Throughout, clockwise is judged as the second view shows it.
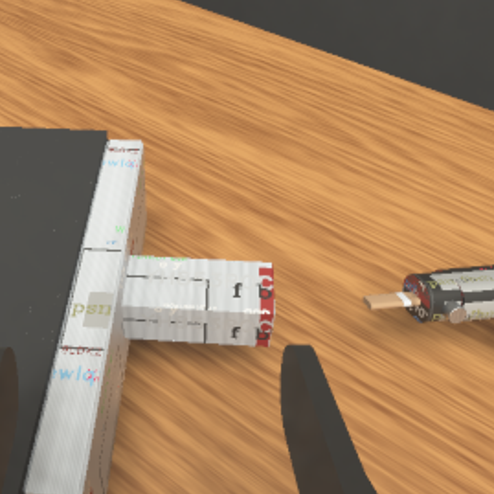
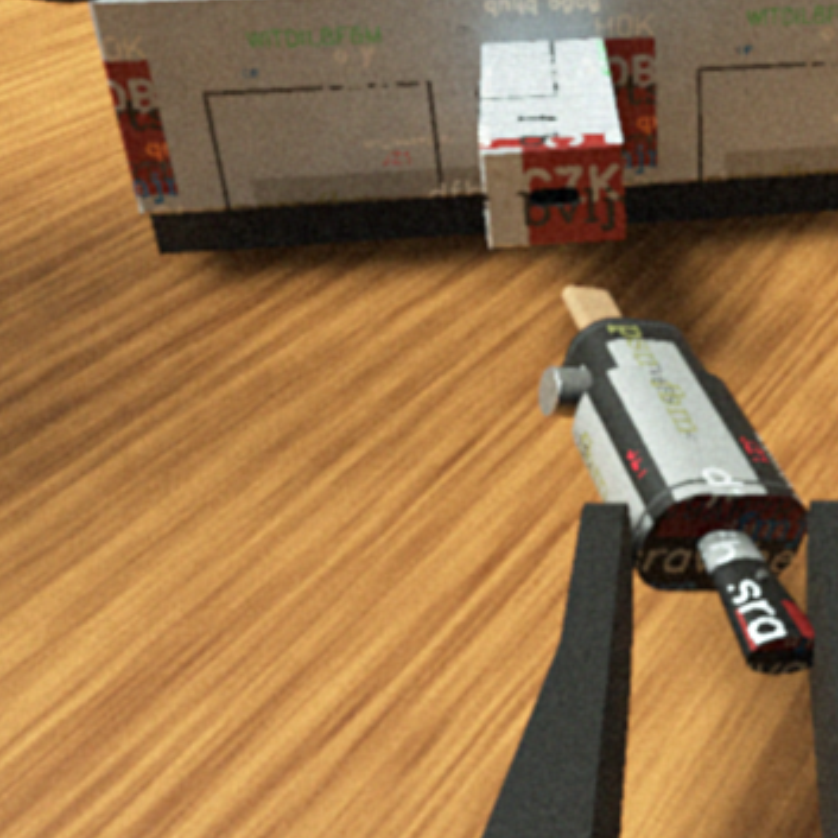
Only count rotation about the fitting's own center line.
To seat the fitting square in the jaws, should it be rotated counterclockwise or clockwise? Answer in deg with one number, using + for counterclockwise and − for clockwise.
22

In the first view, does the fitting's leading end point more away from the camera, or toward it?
Toward

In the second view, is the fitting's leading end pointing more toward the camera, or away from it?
Away

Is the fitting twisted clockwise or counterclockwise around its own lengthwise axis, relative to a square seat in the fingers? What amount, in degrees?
Clockwise, 22°
